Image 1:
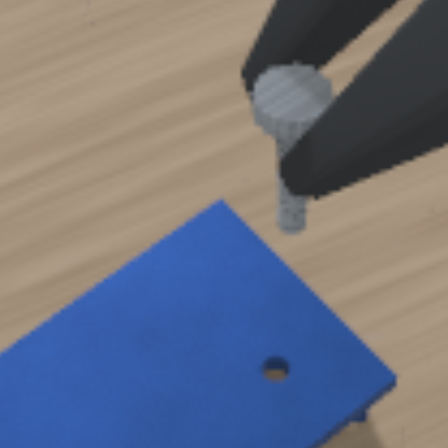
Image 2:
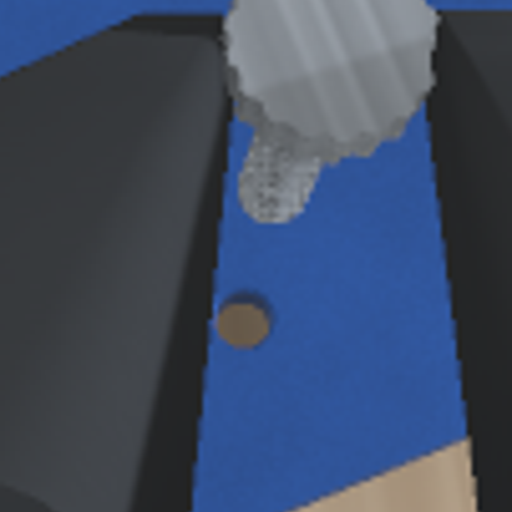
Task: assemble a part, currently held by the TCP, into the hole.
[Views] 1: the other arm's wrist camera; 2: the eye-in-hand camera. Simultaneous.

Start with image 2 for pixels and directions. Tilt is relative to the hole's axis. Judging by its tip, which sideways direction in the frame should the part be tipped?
Right
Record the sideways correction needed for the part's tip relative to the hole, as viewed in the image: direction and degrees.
Right, 3°
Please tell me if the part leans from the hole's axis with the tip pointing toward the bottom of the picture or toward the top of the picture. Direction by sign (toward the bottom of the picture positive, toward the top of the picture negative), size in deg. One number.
0
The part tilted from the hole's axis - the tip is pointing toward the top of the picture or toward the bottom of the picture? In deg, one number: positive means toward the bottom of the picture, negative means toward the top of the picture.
0
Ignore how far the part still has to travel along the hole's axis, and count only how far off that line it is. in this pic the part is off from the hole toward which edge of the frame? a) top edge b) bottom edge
b
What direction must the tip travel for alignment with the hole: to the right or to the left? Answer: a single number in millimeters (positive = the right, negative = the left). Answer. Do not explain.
0
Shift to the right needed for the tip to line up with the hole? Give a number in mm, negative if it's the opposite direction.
0
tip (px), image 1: (291, 223)
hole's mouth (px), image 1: (276, 368)
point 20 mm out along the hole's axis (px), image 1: (277, 328)
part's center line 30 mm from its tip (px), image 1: (292, 121)
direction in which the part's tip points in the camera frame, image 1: [0.05, 0.48, 0.88]
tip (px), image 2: (271, 191)
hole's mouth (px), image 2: (243, 318)
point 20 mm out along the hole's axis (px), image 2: (250, 277)
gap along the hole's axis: 61 mm
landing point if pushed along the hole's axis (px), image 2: (243, 338)
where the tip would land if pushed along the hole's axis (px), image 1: (284, 366)
